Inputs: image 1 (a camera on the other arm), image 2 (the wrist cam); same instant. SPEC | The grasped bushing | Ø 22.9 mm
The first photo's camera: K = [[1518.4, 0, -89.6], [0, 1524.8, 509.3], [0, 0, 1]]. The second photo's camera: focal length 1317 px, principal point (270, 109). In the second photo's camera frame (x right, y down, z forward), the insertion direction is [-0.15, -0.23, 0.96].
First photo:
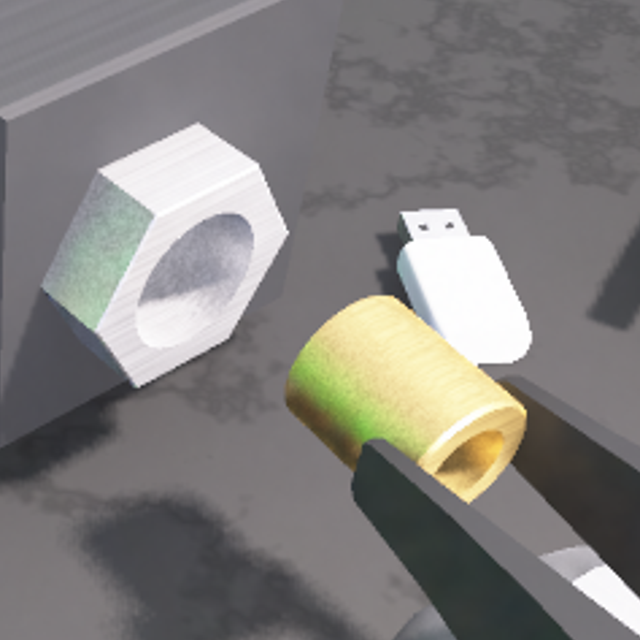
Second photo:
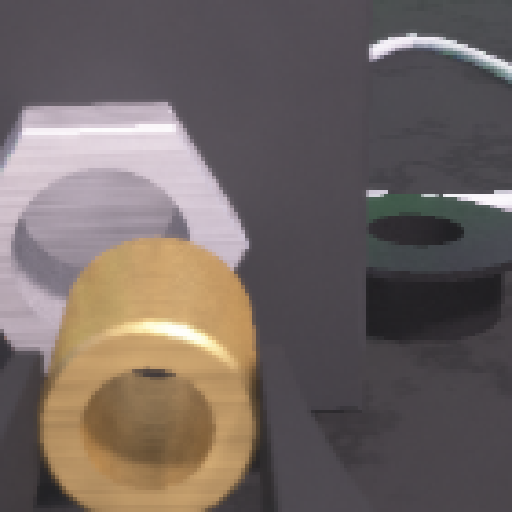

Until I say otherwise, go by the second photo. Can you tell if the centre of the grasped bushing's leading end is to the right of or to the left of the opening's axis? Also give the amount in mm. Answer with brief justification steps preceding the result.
Leading end at (158, 326), opening at (101, 253)
Gap along the axis ≈ 26.9 mm
Pushed straight in, it lands at (146, 251)
Its miss has a component of 44.2 px to the right
Scale that way ≈ 7.2 px/mm
Offset = 44.2 / 7.2 = 6.1 mm
Final answer: 6.1 mm right

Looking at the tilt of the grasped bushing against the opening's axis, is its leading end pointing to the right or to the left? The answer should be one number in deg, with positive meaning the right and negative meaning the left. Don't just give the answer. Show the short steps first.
Leading end at (158, 326)
20 mm back along its center line: (151, 401)
If it were straight, that would be at (170, 400)
The difference has a component of 19.5 px to the left
At about 9.49 px/mm, that's 19.5 / 9.49 = 2.1 mm
Its back end leans asin(2.1 / 20) = 6° that way, so its leading end points to the right
Final answer: +6
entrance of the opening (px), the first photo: (195, 282)
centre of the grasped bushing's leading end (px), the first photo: (345, 357)
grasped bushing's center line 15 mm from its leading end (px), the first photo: (411, 418)
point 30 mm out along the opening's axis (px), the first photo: (330, 386)
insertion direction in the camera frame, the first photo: [-0.57, -0.60, 0.55]
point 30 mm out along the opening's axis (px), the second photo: (107, 340)
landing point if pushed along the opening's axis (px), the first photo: (224, 266)
